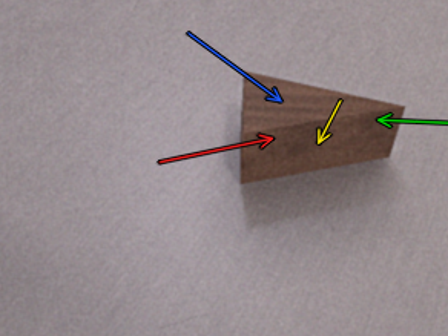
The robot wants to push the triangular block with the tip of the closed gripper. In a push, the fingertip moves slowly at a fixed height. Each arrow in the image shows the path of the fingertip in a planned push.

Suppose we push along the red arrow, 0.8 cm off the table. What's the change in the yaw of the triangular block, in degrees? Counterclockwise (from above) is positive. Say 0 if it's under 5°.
0
